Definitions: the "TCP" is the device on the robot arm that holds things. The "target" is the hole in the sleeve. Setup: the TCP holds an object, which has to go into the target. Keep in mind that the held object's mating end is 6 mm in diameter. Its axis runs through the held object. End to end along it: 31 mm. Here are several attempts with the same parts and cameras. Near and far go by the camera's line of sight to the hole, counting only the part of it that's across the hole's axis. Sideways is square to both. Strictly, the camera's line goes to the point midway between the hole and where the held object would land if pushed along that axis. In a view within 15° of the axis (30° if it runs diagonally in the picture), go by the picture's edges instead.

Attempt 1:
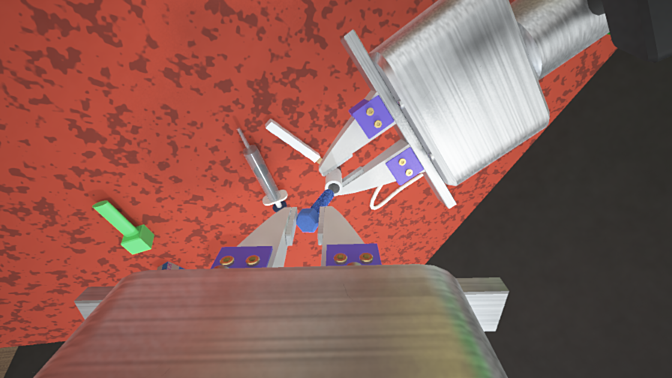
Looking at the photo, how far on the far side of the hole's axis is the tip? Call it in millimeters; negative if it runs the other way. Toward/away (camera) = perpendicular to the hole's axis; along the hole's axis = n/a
-1.8
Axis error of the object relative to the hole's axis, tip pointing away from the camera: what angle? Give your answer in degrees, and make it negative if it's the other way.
+1
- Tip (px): (328, 193)
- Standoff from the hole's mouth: 10.1 mm

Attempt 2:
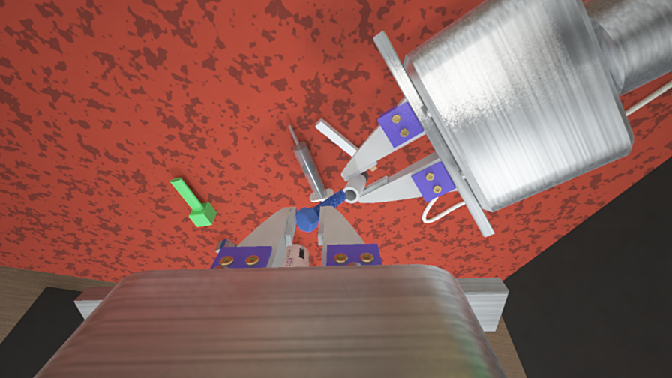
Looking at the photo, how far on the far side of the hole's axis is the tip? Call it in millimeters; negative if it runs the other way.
-1.9
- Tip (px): (342, 195)
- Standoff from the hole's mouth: 7.6 mm

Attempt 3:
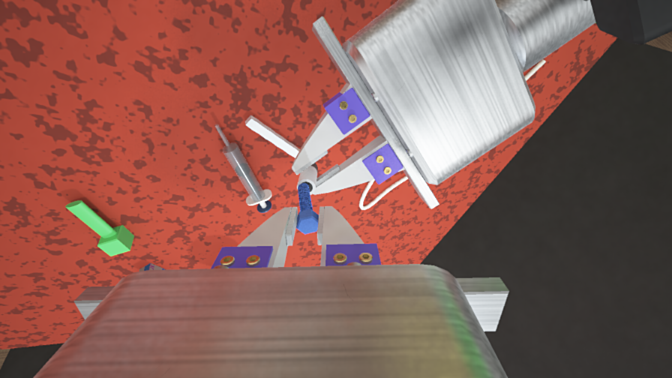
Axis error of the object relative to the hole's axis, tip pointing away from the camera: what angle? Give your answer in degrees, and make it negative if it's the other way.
-5
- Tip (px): (303, 187)
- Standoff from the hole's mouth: 0.7 mm

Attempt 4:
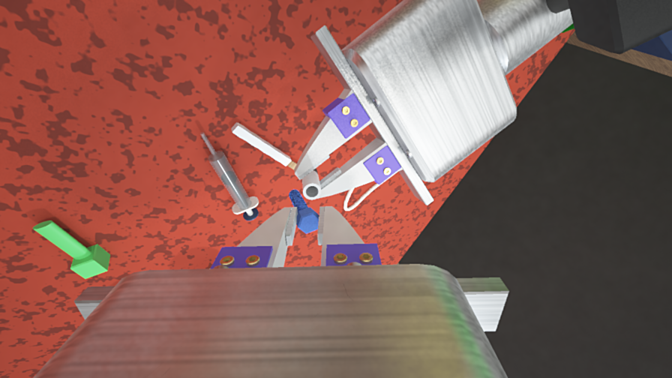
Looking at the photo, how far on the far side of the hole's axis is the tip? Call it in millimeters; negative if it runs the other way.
-0.3
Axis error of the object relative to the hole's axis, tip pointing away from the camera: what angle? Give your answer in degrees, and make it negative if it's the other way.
+1
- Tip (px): (294, 194)
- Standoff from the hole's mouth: 2.0 mm

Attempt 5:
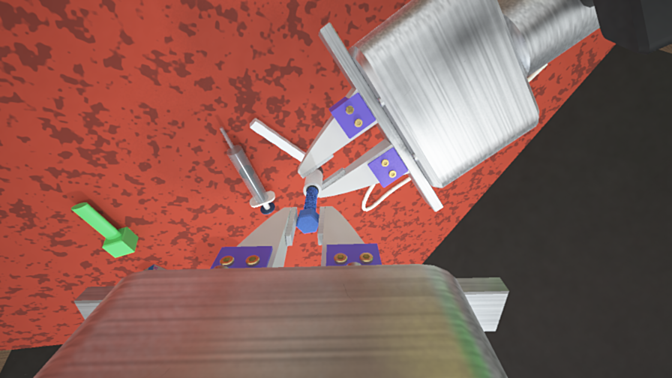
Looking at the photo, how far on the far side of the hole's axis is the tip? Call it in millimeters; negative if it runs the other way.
0.0
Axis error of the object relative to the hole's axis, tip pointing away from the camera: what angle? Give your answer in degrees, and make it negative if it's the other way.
0
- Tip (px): (312, 191)
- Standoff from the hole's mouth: 1.1 mm

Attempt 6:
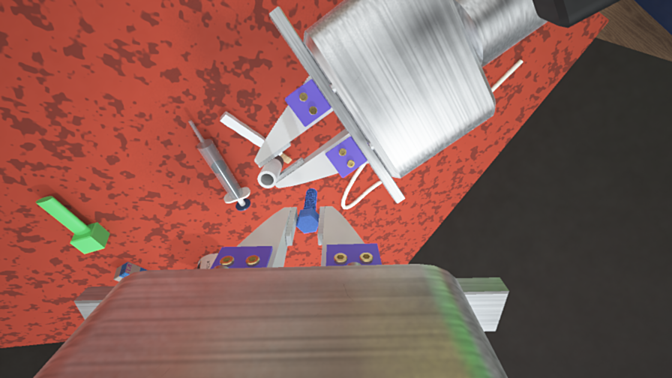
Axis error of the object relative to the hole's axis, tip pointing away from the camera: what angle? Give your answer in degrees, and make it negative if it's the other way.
+1
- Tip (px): (311, 193)
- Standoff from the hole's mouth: 1.3 mm
